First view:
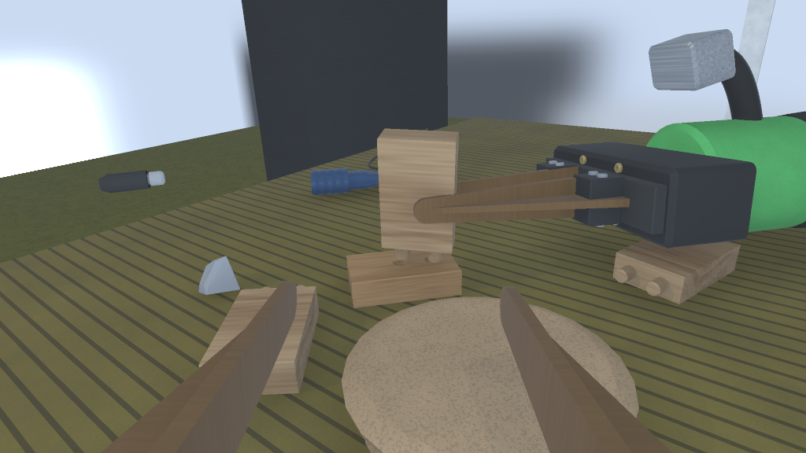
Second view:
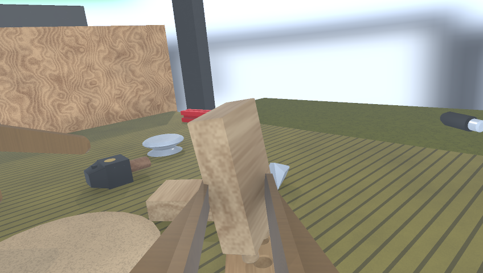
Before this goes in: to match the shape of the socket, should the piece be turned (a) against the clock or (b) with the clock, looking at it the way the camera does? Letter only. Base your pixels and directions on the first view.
a
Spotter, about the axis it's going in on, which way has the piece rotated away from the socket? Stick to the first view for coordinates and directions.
Clockwise
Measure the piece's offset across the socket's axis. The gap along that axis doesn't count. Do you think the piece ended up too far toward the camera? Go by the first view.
Yes
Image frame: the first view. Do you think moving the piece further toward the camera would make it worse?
Yes
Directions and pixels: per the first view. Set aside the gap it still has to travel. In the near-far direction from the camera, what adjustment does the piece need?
Move it farther from the camera.
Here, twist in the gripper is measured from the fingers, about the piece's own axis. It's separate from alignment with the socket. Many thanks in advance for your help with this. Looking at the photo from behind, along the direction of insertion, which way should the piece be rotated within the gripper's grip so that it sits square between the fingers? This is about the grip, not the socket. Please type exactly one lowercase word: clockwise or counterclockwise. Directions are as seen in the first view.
counterclockwise
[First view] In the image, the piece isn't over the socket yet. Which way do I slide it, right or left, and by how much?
Left, 1 mm
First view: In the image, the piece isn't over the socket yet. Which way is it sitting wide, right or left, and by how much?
Right, 1 mm
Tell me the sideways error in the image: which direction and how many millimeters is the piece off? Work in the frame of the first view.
Right, 1 mm
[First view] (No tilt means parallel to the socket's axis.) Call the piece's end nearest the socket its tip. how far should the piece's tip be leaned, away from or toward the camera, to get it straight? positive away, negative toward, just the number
-7.2°
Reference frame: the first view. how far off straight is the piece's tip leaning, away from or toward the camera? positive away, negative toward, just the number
+7.2°
